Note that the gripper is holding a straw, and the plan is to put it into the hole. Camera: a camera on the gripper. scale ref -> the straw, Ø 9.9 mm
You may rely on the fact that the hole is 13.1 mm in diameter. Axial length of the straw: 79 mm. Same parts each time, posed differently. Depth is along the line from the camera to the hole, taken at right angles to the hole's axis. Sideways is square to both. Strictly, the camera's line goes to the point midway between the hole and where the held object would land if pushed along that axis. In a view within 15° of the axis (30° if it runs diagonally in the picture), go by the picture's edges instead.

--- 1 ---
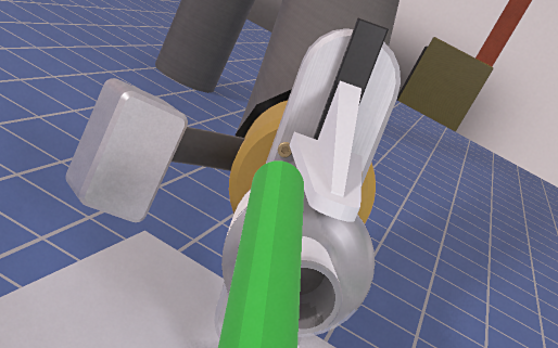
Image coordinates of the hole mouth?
[303, 298]

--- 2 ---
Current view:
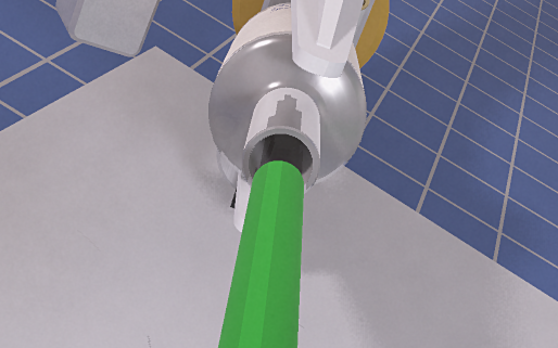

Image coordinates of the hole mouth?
[280, 165]

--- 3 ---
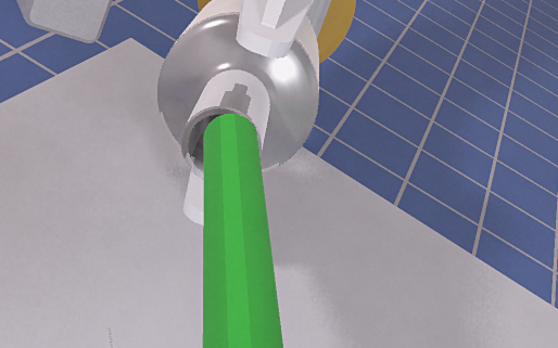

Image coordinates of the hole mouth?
[220, 147]

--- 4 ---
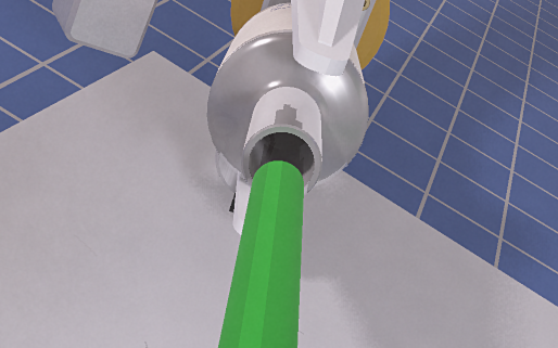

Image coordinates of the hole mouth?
[281, 164]

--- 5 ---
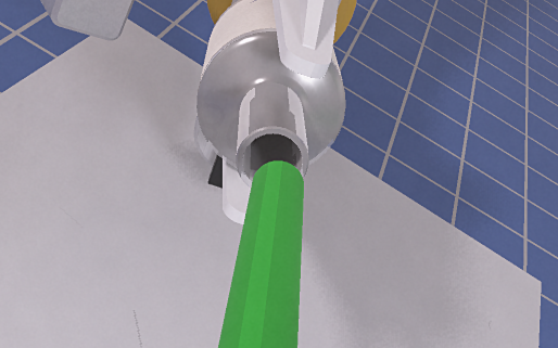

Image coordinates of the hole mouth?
[272, 161]

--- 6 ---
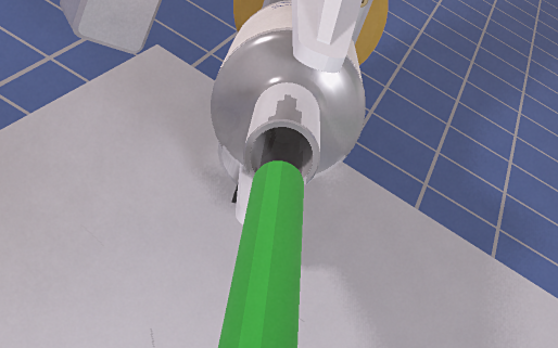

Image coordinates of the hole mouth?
[281, 157]

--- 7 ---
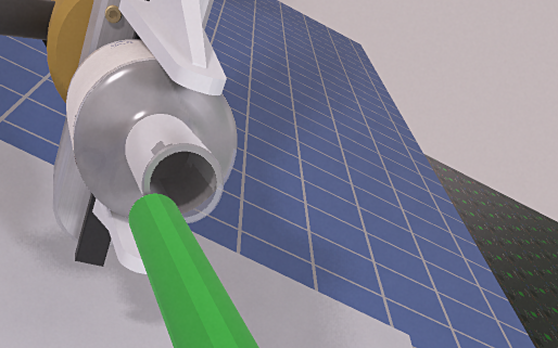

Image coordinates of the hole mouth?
[183, 184]

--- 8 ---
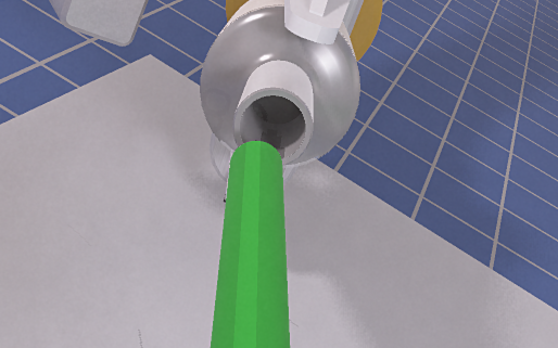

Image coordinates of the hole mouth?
[272, 128]
